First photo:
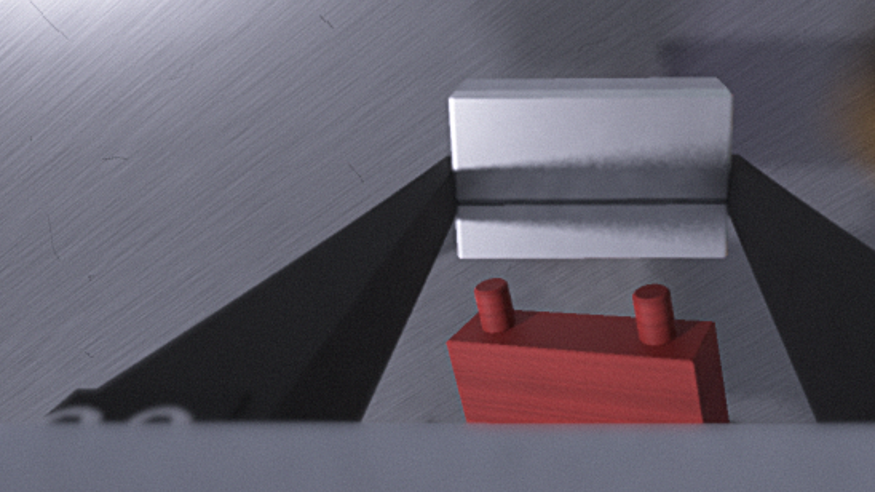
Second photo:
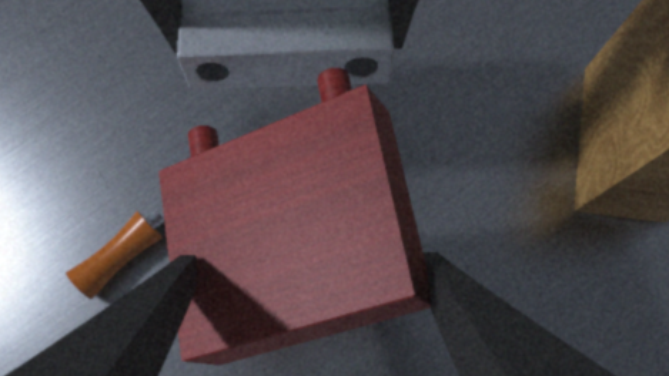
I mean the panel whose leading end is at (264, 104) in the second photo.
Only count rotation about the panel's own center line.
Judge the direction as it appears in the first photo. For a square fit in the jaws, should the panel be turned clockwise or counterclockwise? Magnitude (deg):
Counterclockwise, 26 degrees
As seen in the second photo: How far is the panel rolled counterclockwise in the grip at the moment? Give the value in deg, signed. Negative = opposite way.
26
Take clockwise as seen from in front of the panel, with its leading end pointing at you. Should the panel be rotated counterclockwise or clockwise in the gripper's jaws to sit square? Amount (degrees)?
Counterclockwise, 26 degrees
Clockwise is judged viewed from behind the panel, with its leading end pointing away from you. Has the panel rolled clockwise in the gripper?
No
